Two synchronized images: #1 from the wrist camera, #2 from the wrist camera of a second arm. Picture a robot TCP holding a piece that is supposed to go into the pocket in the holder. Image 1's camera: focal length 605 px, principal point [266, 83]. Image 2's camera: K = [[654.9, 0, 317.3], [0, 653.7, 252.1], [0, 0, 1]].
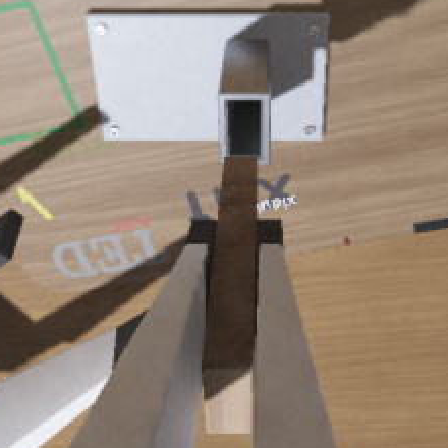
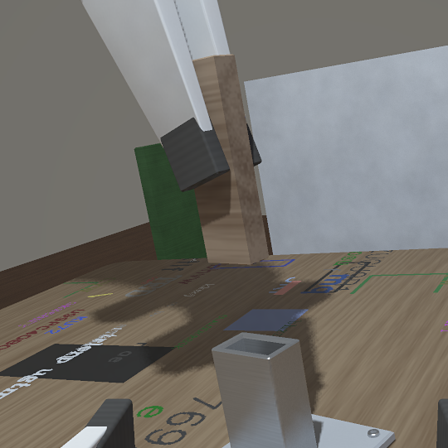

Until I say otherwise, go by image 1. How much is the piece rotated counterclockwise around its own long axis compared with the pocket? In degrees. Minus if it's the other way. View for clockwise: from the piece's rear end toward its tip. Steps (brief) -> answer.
Across its tip, its midline runs from [225, 184] to [257, 184]
Matched to the pocket, that would run from [225, 184] to [257, 184]
So it's rolled about 0°
So: 0
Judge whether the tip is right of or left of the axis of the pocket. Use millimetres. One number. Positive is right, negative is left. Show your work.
Tip at [241, 184], pocket at [244, 130]
Gap along the axis ≈ 30.2 mm
Pushed straight in, it lands at [245, 128]
Its miss has a component of 0.4 px right
Scale that way ≈ 3.05 px/mm
Offset = 0.4 / 3.05 = 0.1 mm
So: 0.1
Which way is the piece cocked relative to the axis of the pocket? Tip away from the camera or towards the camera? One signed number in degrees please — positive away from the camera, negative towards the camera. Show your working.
Tip at [241, 184]
50 mm back along its center line: [232, 330]
If it were straight, that would be at [232, 330]
The difference has a component of 0.0 px towards the camera
At about 3.31 px/mm, that's 0.0 / 3.31 = 0.0 mm
Its rear end leans asin(0.0 / 50) = 0° that way
So: 0
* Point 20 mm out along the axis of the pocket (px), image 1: [242, 165]
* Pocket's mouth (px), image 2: [254, 344]
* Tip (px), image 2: [238, 260]
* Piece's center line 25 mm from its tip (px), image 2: [225, 188]
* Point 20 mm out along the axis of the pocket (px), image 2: [244, 289]
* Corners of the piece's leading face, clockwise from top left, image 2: [208, 263], [227, 256], [269, 257], [250, 265]
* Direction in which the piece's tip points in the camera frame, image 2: [0.15, 0.96, 0.23]
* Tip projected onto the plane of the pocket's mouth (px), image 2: [253, 343]
